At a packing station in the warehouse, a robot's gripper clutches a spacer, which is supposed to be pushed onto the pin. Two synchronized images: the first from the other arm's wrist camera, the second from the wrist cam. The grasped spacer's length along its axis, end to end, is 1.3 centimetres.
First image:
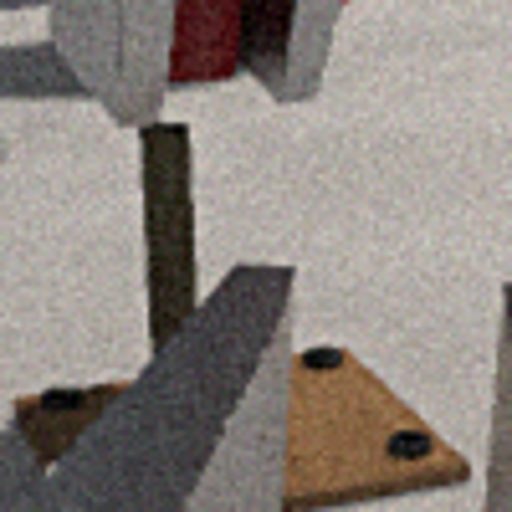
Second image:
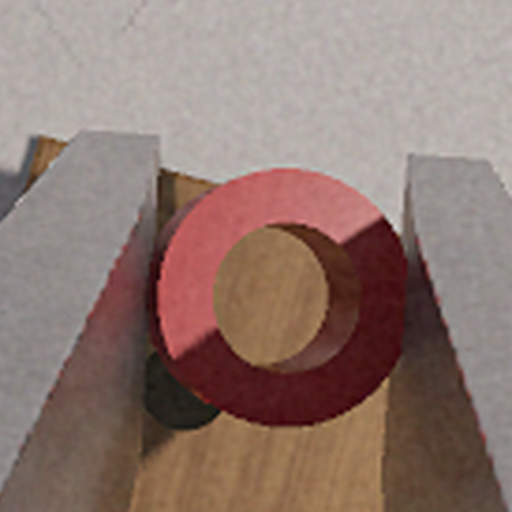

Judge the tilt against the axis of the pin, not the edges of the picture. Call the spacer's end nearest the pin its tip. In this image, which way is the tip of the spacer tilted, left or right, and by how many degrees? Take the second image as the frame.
Left, 7.3 degrees
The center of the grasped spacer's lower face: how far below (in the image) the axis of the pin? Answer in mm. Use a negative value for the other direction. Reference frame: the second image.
-5.9
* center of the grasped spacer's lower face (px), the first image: [173, 72]
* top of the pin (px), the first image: [164, 128]
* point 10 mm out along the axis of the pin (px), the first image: [160, 45]
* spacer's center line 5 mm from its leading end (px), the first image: [176, 32]
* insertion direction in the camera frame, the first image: [0.02, 0.97, 0.25]
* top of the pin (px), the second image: [184, 385]
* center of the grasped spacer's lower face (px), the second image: [259, 295]
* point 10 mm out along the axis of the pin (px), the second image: [179, 390]
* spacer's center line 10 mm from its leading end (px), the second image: [280, 296]
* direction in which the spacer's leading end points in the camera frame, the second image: [-0.11, 0.12, 0.99]
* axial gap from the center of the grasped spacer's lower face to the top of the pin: 5.2 mm
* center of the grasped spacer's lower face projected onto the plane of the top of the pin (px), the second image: [260, 295]
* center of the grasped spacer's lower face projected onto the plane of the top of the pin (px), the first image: [175, 113]
